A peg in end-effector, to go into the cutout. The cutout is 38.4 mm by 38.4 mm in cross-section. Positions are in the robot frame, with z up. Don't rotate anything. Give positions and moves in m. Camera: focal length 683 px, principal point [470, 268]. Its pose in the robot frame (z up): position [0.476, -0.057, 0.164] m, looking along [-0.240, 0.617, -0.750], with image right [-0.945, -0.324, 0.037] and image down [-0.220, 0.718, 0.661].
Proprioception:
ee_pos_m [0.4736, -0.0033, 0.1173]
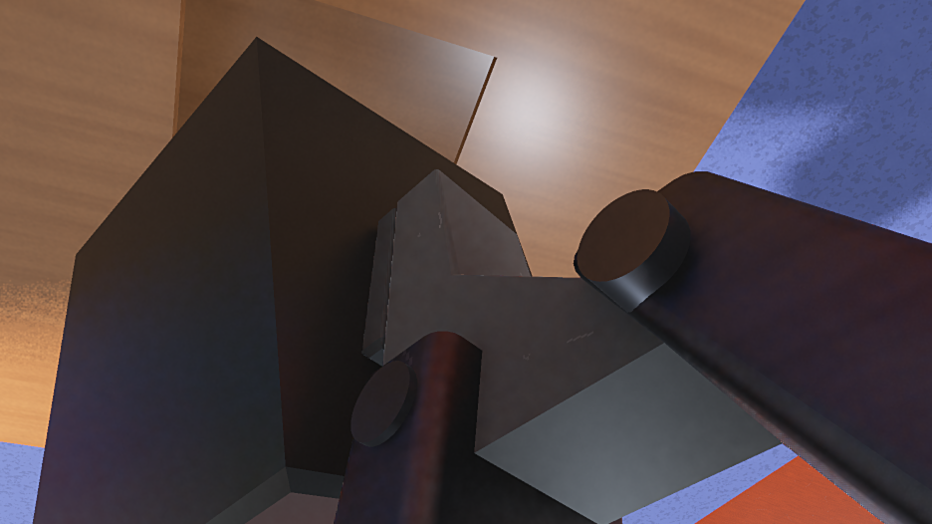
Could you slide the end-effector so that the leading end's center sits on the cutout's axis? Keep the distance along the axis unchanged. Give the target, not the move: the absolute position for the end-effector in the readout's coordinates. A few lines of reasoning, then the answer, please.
Now at [0.4736, -0.0033, 0.1173]
Move by [-0.0002, -0.0001, 0.0000]
x: 0.4736 - 0.0002 = 0.4734
y: -0.0033 - 0.0001 = -0.0034
z: 0.1173 + 0.0000 = 0.1173
=> [0.4734, -0.0034, 0.1173]
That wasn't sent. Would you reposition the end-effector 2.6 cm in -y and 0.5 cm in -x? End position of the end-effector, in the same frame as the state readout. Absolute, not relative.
[0.4686, -0.0293, 0.1173]
